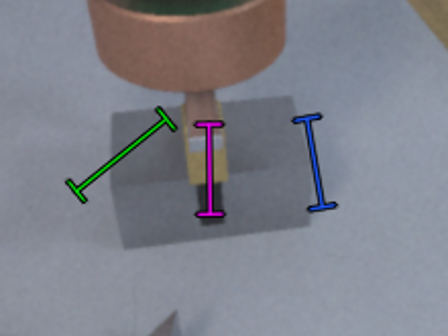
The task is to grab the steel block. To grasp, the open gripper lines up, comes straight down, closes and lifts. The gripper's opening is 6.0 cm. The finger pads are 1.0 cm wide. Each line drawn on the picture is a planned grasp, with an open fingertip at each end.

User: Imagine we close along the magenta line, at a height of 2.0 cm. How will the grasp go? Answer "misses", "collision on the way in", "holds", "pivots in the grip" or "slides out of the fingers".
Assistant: holds
